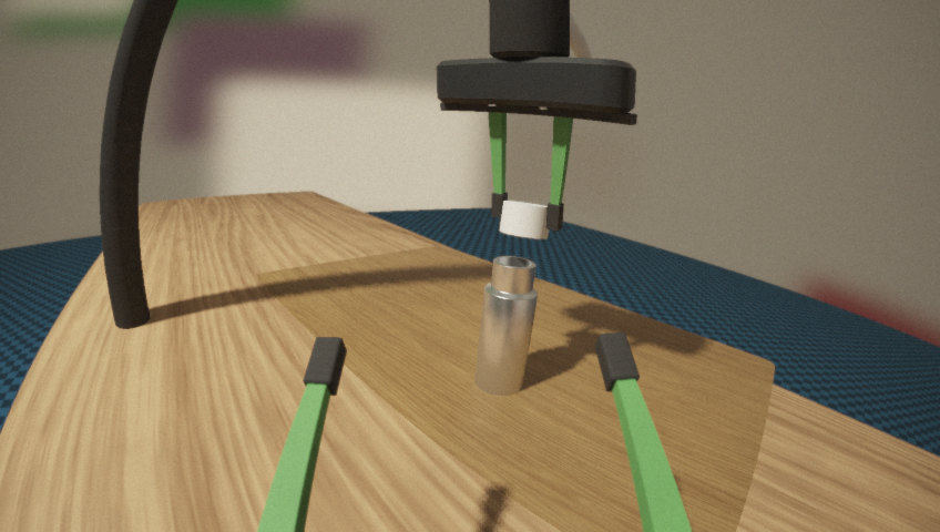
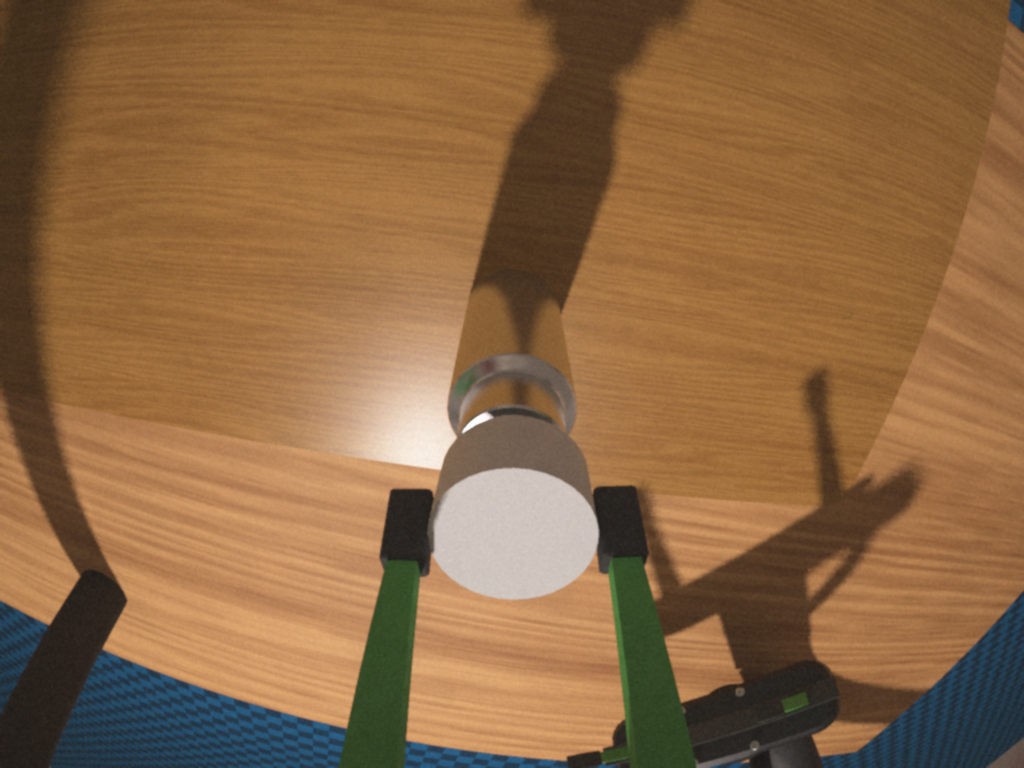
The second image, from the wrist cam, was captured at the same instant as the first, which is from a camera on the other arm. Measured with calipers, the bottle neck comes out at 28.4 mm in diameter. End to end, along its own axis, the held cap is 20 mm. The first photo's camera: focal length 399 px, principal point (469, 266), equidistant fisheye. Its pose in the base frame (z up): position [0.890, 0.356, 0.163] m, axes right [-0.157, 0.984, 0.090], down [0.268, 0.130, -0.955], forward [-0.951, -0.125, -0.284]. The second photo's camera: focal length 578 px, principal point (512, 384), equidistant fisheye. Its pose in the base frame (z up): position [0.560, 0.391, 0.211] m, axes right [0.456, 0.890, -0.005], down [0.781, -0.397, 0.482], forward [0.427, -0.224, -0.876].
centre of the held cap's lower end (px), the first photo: (523, 234)
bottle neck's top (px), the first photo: (514, 261)
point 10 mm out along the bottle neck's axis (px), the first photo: (516, 247)
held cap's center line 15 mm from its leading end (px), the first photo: (526, 211)
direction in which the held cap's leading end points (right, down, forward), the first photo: [-0.13, 0.97, 0.21]
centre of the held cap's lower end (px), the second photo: (514, 480)
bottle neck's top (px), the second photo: (511, 454)
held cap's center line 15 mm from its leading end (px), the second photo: (513, 522)
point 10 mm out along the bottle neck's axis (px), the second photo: (511, 479)
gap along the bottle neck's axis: 18 mm
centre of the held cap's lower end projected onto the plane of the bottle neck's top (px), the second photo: (514, 434)
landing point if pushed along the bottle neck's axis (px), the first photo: (520, 260)
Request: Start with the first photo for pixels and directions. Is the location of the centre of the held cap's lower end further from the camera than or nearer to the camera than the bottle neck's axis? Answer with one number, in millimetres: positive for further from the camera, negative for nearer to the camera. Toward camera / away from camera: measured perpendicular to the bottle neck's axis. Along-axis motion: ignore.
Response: 5
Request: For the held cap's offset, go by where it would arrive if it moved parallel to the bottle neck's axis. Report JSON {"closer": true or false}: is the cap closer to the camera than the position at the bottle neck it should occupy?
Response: {"closer": false}
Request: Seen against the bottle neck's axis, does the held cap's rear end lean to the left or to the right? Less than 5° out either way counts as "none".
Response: none
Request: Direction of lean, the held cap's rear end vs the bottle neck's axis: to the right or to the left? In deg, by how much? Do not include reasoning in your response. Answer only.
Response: right, 1.5°
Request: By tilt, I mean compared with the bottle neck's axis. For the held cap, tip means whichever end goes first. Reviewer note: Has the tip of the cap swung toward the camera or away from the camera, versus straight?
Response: The tip has swung 4.6° toward the camera.
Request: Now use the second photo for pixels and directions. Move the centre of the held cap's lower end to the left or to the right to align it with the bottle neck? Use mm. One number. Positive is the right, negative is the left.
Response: -1
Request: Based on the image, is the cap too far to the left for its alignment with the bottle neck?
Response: No
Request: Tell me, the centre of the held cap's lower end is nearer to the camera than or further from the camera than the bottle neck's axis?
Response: nearer
